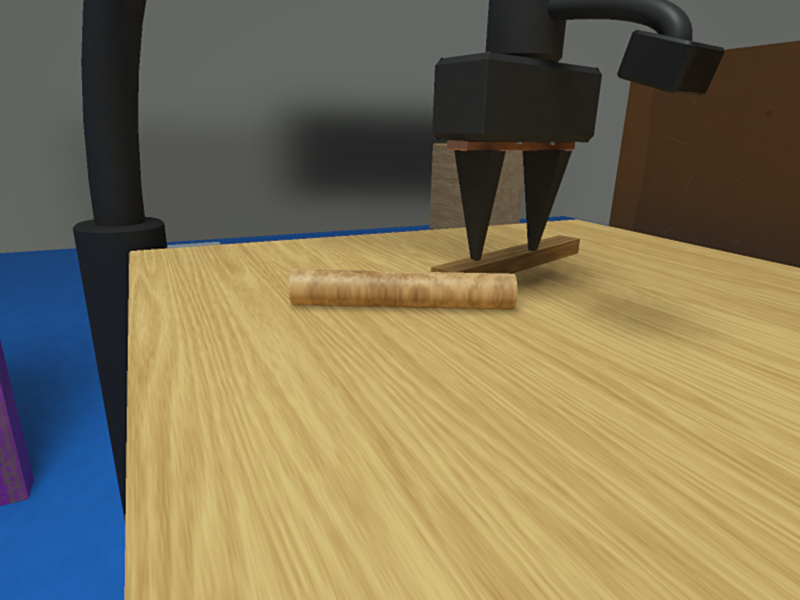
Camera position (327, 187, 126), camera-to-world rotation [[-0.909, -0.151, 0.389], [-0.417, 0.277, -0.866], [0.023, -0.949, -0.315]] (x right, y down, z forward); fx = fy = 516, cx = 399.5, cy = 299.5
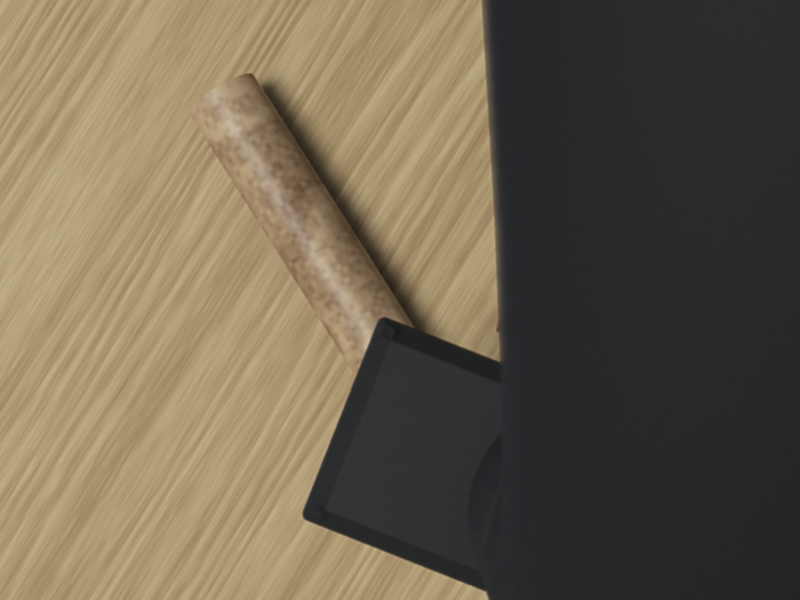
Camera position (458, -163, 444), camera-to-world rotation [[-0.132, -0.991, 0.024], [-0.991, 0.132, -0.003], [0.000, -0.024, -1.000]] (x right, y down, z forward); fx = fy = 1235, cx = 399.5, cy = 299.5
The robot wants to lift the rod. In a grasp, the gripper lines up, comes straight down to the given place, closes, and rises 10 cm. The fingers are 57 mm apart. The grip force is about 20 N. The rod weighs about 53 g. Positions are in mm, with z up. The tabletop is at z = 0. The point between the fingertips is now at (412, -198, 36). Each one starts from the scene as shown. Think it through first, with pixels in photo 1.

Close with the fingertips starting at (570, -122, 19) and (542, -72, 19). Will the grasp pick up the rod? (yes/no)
Open fingertips: (276, 272) and (263, 295)
Their height above the table: 19 mm
Way in: clear.
Between the pads: nothing. They close 11 mm to the side of it.
Answer: no

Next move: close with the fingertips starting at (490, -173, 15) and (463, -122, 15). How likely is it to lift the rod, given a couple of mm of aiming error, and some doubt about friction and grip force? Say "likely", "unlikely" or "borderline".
Open fingertips: (398, 275) and (403, 298)
Their height above the table: 15 mm
Way in: clear.
The fingers overlap it by 12 mm from their tips.
Width at the pads: 25 mm
Once gripped, the pads press on it about 5° from head-on.
Weight: about 53 g
Center of mass: (403, 289), 3 mm horizontally from the middle of where it's gripped
The pads can hold that.
Answer: likely

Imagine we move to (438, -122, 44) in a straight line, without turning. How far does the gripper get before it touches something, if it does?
Path of the gripper's tip: (505, 255) to (438, 261)
Height above the table: 36 mm to 44 mm
Nothing is in the way.
Answer: All the way
